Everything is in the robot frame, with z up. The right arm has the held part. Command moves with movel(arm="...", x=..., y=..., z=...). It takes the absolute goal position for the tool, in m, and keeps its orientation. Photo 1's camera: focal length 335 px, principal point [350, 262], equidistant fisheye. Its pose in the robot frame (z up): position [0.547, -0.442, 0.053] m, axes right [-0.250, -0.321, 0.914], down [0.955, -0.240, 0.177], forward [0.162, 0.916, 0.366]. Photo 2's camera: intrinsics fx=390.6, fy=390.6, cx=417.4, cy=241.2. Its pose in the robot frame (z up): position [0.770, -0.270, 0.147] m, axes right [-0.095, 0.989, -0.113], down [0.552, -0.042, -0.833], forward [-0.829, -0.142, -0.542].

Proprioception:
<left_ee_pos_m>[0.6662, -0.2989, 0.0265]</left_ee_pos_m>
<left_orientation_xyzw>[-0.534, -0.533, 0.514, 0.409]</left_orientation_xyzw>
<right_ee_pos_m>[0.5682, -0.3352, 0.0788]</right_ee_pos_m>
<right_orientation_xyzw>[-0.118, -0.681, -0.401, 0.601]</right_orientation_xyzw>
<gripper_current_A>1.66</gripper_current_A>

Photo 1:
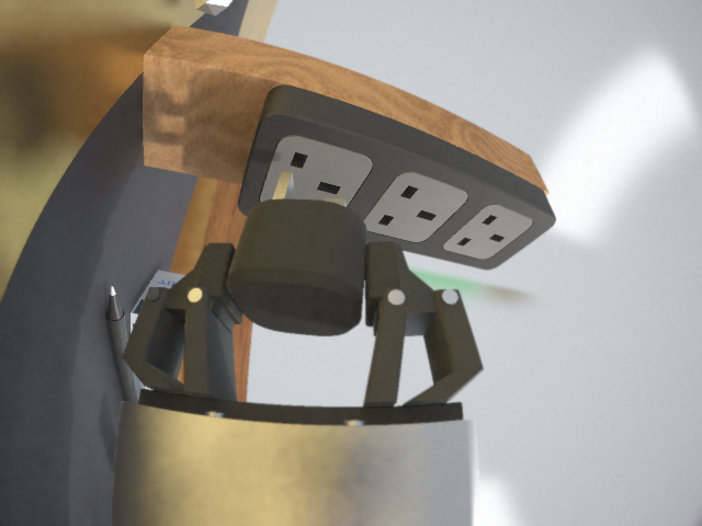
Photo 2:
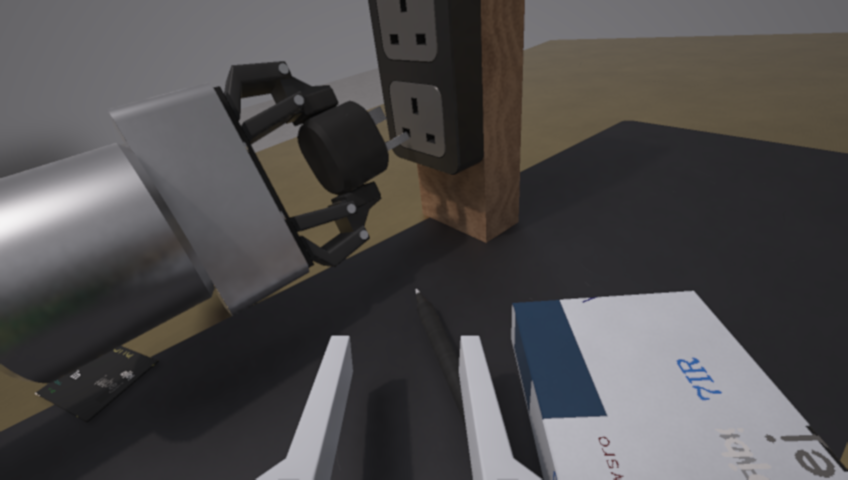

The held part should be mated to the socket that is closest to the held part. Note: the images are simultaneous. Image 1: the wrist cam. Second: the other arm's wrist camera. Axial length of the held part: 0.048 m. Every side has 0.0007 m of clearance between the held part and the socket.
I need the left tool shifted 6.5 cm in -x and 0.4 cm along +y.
movel(arm="left", x=0.6012, y=-0.2949, z=0.0265)

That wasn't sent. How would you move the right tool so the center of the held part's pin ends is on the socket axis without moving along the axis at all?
movel(arm="right", x=0.5731, y=-0.3301, z=0.0792)
